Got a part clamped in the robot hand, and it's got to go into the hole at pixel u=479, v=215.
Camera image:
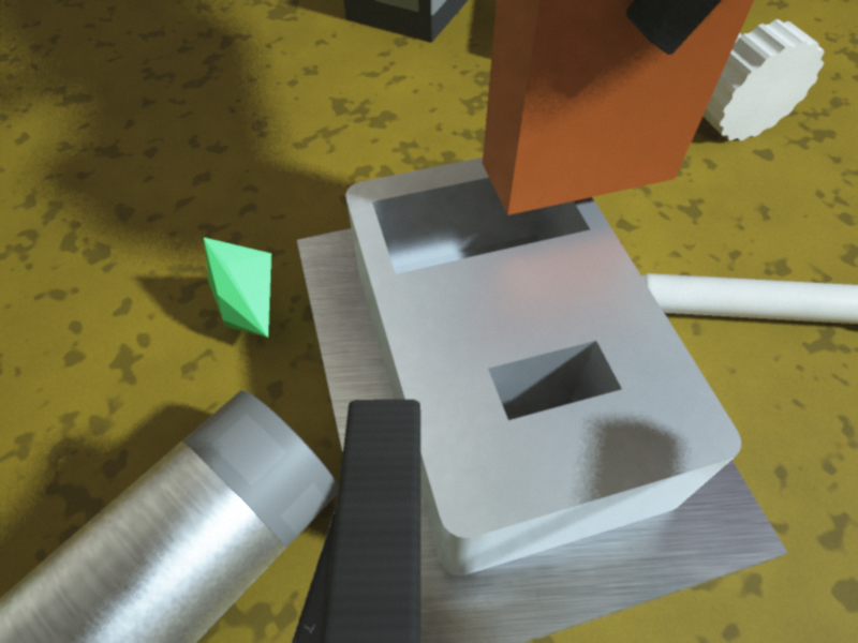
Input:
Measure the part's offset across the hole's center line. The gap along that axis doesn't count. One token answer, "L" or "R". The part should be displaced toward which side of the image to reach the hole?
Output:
L
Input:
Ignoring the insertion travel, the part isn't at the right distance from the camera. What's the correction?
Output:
Bring it closer to the camera.
